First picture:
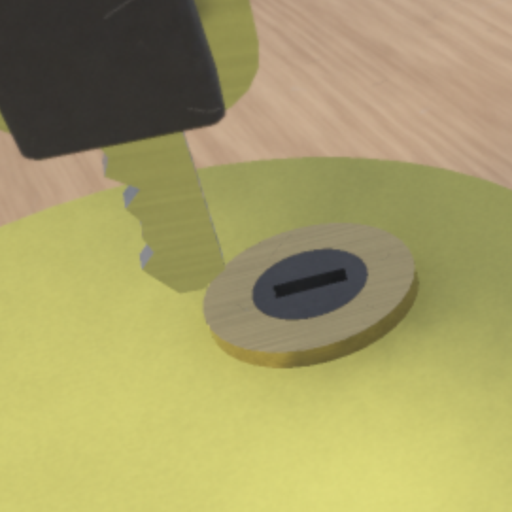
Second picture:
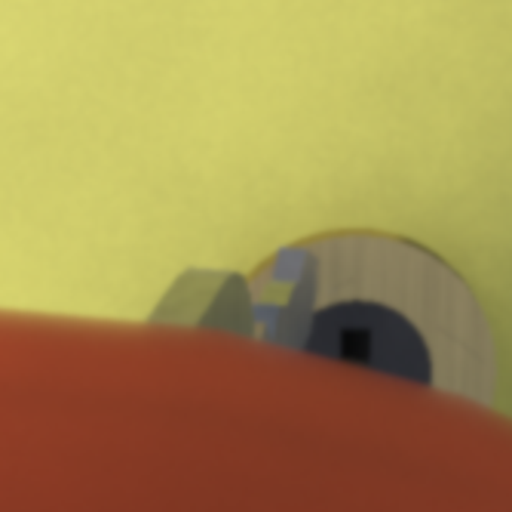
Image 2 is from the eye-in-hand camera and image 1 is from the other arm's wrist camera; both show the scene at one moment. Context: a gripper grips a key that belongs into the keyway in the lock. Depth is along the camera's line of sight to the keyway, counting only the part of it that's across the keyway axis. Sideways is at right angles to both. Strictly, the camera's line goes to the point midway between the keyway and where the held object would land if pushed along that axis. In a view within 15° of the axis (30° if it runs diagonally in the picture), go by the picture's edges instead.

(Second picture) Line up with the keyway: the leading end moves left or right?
right

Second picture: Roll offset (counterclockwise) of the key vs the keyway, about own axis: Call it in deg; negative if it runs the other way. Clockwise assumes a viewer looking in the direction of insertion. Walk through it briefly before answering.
Across its leading end, its midline runs from x=292, y=270 to x=317, y=272
Matched to the keyway, that would run from x=292, y=270 to x=317, y=272
So it's rolled about 0°
Answer: 0

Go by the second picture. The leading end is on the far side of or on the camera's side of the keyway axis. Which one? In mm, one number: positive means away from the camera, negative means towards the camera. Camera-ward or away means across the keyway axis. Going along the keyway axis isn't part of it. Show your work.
The second picture: leading end at x=305, y=271, keyway at x=354, y=377
The first picture: leading end at x=190, y=284, keyway at x=310, y=283
Let g be the gap along the axis, d the offset away from the second picture's camera, and s the offset to the right in the second picture
s ≈ -0.8 mm
In the second picture it looks -9.8 mm out along the axis: 0.36 g + 0.93 d + 0.01 s = -9.8
In the first picture it looks 3.9 mm out along the axis: 0.81 g + 0.18 d + 0.55 s = 3.9
Solving: g = 8.4 mm, d = -13.8 mm
Answer: -13.8
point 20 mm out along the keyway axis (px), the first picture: x=265, y=151
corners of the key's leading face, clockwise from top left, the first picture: x=177, y=278, x=200, y=274, x=203, y=289, x=179, y=293
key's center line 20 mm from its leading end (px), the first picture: x=149, y=170
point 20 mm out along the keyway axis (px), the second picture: x=386, y=462
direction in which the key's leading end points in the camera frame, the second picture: [0.19, -0.20, 0.96]
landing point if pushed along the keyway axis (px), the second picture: x=295, y=244
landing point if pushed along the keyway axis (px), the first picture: x=212, y=336

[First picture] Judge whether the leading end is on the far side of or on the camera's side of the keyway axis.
camera's side

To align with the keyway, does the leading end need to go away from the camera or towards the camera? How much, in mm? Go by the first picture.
away, 4.3 mm
